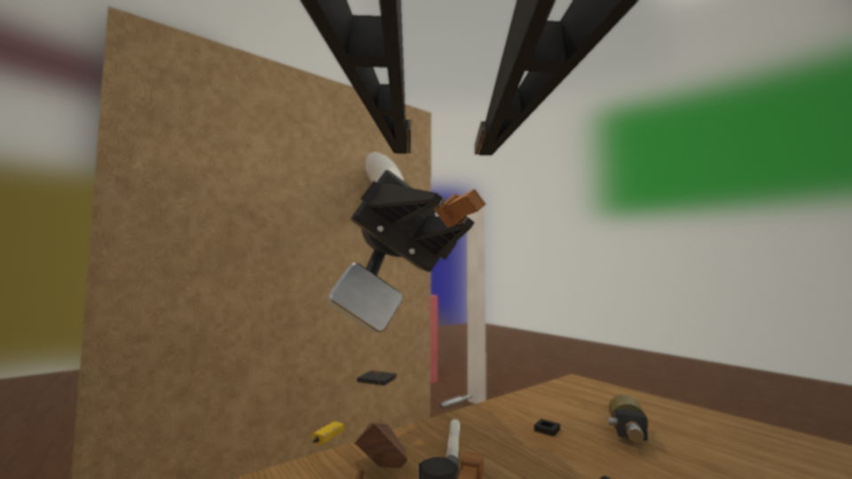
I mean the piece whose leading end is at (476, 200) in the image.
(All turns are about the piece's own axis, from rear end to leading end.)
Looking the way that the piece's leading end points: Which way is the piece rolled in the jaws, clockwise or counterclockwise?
counterclockwise
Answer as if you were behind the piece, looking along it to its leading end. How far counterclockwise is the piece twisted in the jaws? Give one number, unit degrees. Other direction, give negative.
16.3
